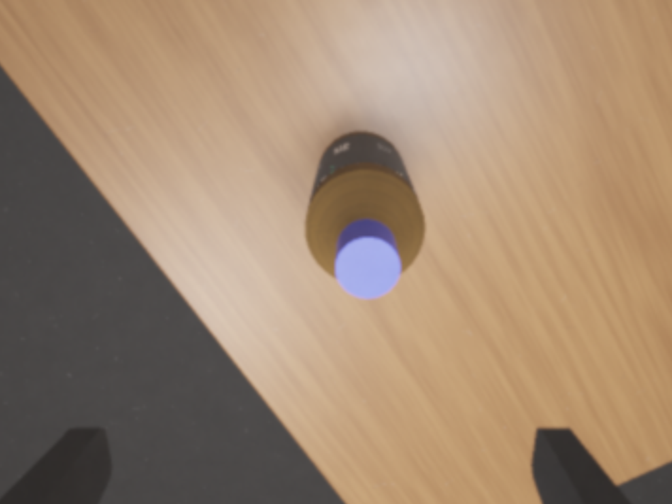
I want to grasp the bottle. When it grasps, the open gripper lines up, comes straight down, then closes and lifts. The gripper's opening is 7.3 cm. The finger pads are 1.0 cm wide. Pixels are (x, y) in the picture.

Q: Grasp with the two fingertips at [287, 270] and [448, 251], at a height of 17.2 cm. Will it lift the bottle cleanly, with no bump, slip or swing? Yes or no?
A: Yes
